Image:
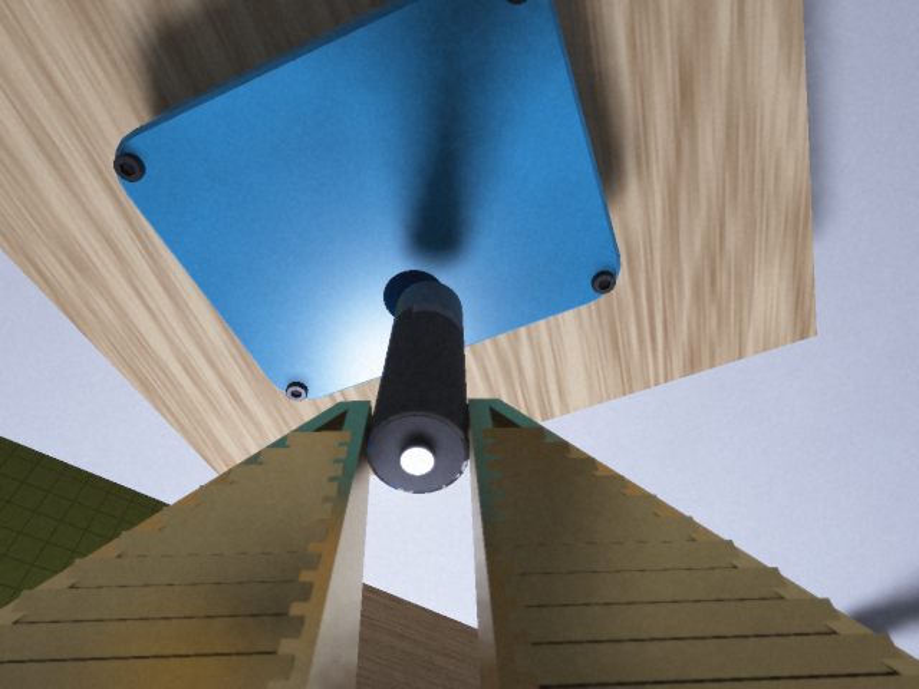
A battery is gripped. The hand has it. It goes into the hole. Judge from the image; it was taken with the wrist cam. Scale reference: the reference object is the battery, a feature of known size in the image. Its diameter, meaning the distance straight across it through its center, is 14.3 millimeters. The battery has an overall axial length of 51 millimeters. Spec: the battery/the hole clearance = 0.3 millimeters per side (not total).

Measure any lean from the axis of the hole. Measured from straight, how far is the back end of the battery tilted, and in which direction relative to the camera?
8°, toward the camera
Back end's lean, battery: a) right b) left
b
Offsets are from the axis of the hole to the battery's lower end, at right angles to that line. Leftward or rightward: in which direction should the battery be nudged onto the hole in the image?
Leftward
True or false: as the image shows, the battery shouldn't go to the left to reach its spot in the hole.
False
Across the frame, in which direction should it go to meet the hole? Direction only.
left
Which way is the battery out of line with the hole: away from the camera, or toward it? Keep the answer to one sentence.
It is out of line toward the camera.
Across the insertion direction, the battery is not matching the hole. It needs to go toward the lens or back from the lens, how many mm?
Back from the lens, 3.8 mm.
